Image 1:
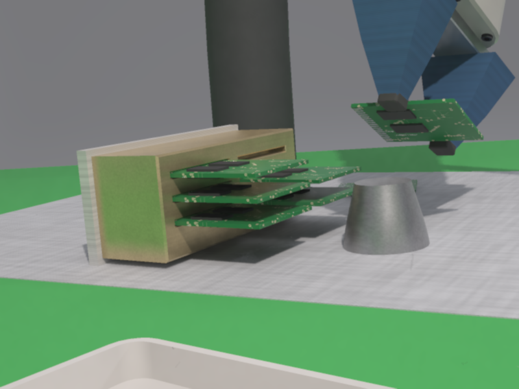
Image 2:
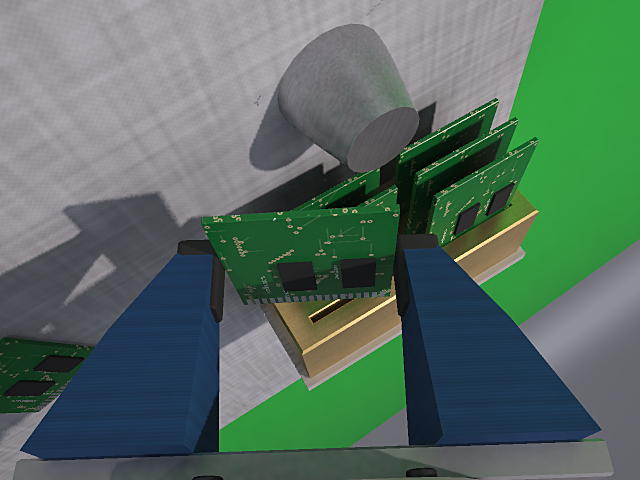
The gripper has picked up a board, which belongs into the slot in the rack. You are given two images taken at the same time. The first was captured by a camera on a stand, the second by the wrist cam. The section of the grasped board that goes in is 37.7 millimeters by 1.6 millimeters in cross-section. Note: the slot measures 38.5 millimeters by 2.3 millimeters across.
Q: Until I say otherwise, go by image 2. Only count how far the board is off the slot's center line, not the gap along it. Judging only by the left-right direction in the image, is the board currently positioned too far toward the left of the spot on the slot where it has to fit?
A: Yes

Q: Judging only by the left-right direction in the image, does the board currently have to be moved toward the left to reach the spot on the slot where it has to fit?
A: No

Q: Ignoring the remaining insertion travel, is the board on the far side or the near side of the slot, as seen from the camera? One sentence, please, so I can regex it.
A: It is on the near side.

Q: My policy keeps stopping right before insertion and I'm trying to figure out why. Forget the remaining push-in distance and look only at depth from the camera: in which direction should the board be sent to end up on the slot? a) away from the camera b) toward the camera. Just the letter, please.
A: a

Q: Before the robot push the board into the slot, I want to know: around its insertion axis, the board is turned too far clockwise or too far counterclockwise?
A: Too far clockwise

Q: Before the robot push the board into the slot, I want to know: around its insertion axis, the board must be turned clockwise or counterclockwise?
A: Counterclockwise
